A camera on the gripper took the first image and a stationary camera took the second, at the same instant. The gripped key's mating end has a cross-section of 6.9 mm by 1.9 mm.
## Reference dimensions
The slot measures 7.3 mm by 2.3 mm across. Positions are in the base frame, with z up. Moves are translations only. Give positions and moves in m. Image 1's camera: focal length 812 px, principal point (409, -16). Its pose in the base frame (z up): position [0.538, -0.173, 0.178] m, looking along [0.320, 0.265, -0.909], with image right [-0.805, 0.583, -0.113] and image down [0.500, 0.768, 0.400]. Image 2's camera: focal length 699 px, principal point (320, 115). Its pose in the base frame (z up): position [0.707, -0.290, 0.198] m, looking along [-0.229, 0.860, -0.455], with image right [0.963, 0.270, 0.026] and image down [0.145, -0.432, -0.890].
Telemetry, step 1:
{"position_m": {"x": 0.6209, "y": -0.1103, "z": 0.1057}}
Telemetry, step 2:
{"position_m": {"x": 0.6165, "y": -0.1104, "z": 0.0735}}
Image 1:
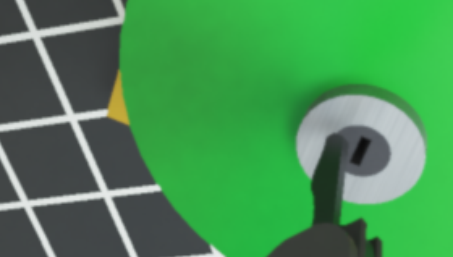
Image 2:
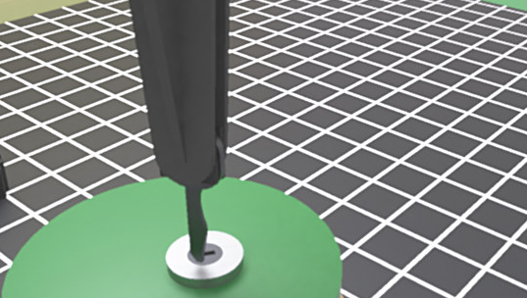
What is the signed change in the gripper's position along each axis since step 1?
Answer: {"x": -0.0044, "y": -0.0001, "z": -0.0322}

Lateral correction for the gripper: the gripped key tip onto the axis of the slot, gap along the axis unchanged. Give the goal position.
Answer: {"x": 0.6150, "y": -0.1037, "z": 0.0735}
